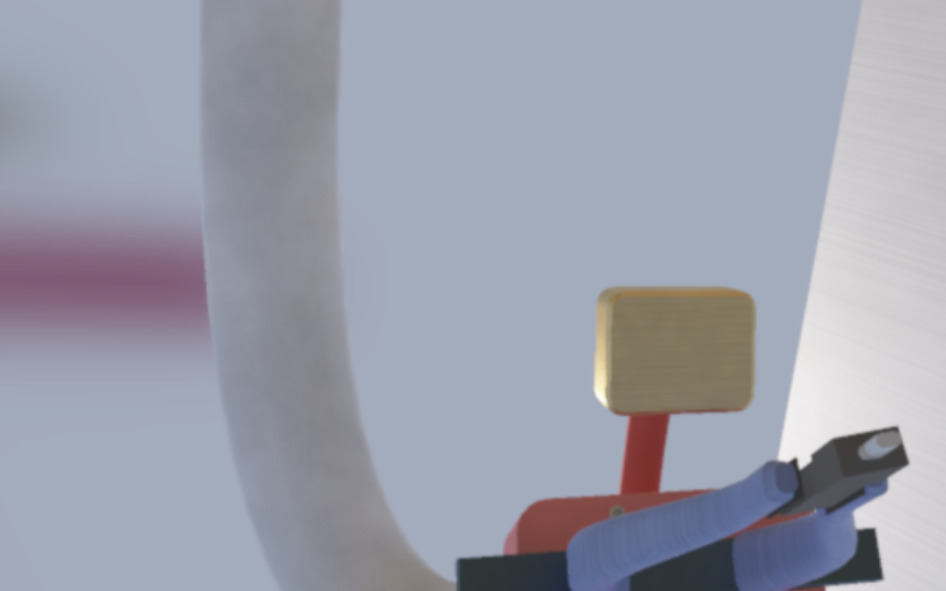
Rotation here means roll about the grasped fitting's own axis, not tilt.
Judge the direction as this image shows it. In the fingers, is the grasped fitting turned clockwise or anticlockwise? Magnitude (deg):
7 degrees anticlockwise
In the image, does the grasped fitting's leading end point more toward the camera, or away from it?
toward
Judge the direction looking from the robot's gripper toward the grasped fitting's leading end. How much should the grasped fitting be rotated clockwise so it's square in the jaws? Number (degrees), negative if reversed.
-7
